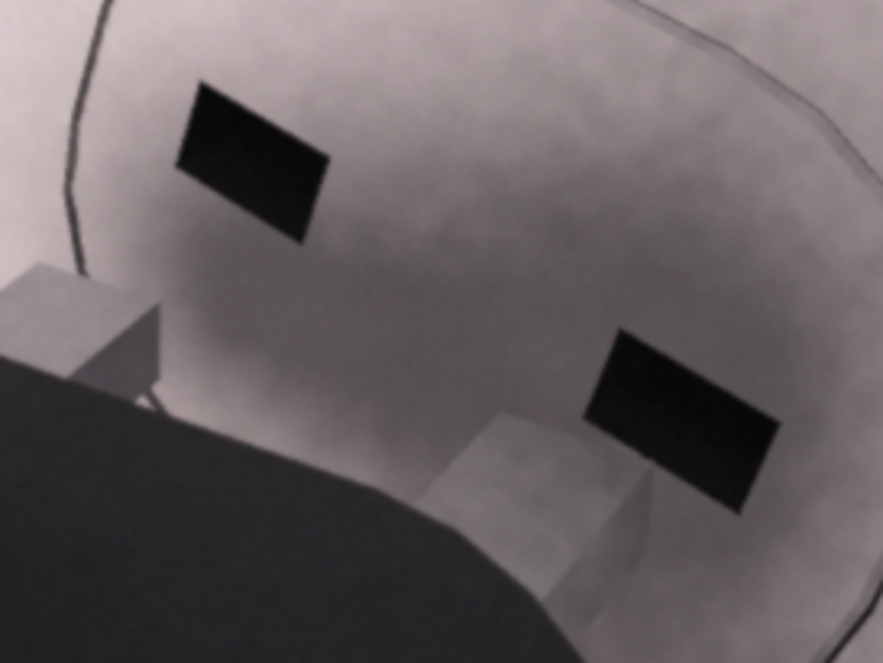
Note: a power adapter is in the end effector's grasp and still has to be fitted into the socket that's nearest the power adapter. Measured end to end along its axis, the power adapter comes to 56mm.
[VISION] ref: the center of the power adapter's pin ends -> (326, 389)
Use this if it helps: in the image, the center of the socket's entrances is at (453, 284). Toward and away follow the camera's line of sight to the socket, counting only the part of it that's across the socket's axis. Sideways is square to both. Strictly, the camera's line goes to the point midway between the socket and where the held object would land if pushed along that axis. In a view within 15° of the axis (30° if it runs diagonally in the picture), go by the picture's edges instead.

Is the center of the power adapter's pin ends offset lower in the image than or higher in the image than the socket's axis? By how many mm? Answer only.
0.3 mm lower
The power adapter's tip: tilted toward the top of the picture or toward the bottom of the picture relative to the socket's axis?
up
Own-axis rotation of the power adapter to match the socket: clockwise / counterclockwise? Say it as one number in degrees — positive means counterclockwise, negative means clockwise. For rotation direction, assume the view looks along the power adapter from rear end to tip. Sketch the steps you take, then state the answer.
Across its tip, its midline runs from (45, 295) to (656, 499)
Matched to the socket, that would run from (52, 227) to (638, 575)
So it's rolled about 15° counterclockwise
=> -15
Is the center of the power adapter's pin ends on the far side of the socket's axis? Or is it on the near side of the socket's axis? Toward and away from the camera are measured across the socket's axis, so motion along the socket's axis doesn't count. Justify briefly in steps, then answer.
Tip at (326, 389), socket at (453, 284)
Gap along the axis ≈ 9.6 mm
Pushed straight in, it lands at (438, 305)
Its miss has a component of 24.6 px to the far side
Scale that way ≈ 17.85 px/mm
Offset = 24.6 / 17.85 = 1.4 mm
=> far side
